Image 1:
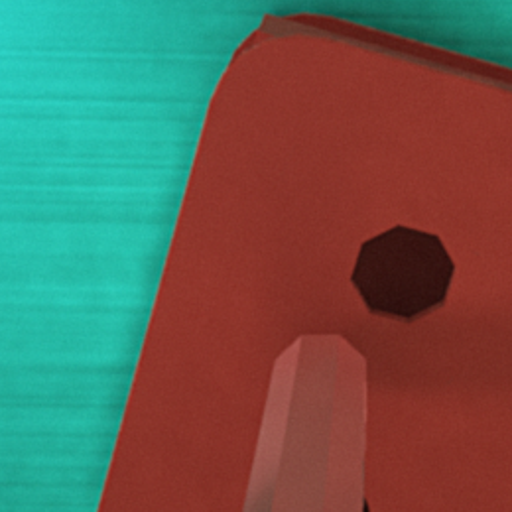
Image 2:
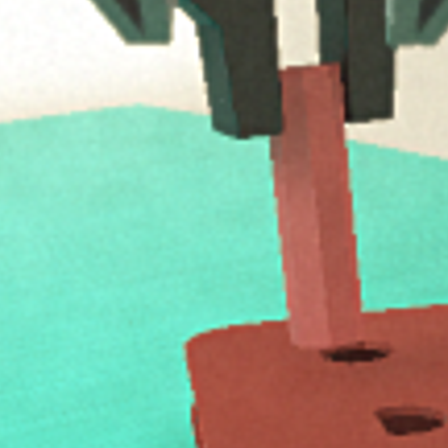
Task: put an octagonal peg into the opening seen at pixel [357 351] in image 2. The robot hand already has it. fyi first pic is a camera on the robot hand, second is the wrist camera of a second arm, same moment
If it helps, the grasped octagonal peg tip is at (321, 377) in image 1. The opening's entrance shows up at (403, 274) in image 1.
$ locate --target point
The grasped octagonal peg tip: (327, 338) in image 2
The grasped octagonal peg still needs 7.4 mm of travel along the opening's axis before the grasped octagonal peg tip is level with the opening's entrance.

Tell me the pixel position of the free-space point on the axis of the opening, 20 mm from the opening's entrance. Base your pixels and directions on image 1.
(410, 347)

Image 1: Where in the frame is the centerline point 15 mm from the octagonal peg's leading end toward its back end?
(313, 440)

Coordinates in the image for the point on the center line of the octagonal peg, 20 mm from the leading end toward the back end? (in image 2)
(316, 229)

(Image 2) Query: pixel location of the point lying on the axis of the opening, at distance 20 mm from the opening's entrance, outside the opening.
(351, 250)

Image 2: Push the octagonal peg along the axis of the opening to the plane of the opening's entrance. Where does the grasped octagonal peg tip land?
(330, 377)

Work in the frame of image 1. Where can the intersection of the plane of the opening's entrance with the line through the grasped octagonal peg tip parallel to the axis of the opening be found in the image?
(323, 349)

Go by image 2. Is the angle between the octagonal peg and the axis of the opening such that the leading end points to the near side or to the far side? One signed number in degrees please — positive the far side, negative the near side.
-1

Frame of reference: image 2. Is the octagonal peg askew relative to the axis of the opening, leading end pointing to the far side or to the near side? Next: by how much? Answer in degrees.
1° to the near side

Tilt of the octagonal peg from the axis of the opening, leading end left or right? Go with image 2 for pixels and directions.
right

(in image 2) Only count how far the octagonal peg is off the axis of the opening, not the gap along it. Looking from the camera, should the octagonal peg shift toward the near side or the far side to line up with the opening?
Far side

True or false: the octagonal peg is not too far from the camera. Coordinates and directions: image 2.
True

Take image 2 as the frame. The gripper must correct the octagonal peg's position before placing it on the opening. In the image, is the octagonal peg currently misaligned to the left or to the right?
To the left

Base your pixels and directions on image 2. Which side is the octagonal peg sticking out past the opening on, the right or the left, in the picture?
left

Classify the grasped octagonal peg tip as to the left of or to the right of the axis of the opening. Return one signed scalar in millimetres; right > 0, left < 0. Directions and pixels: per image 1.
-11.4

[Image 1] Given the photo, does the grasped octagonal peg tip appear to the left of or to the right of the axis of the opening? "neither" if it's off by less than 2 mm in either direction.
left
